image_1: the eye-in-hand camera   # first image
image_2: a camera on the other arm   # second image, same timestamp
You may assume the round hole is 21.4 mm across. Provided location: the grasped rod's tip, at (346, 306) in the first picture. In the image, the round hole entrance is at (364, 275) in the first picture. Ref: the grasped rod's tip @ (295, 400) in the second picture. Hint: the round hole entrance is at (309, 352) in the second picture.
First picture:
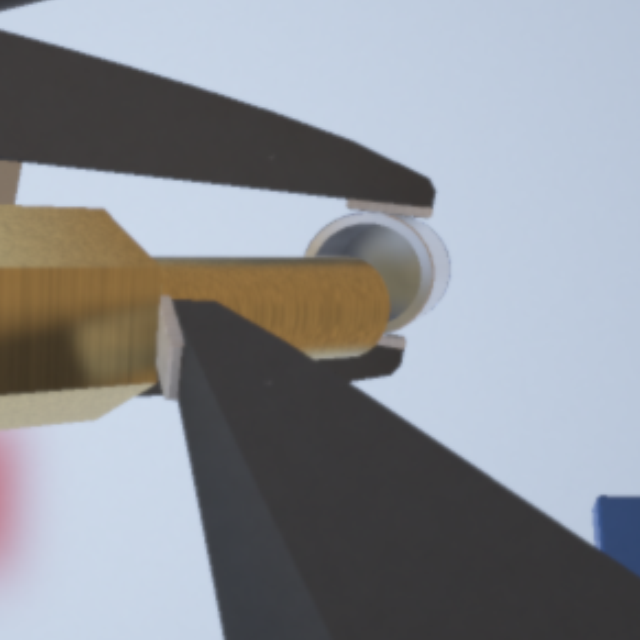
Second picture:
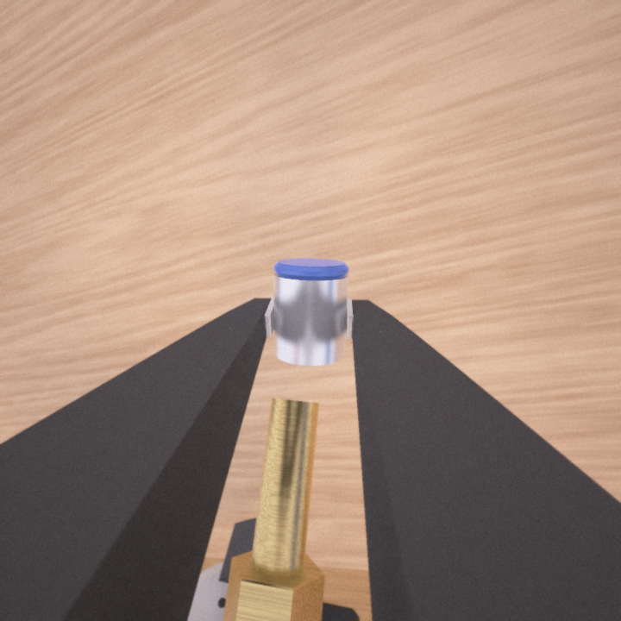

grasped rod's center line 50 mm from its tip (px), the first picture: (132, 314)
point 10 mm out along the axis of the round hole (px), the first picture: (354, 277)
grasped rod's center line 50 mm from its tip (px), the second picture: (279, 545)
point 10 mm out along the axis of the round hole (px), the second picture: (308, 377)
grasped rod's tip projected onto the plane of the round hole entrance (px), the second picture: (296, 350)
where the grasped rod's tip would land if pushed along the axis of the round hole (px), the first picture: (366, 300)

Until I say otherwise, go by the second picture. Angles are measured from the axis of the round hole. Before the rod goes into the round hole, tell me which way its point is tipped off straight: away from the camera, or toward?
Away

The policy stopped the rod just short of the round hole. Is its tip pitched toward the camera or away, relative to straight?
Its tip is pitched away from the camera.

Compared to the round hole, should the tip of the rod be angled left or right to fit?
Left.

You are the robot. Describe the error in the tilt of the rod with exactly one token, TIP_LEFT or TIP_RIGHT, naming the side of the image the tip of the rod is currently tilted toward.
TIP_RIGHT

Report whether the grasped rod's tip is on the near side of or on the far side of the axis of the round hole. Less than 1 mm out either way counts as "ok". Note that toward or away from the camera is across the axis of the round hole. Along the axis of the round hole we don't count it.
far side

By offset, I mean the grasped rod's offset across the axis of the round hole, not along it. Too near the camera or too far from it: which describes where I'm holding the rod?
Too far from it.
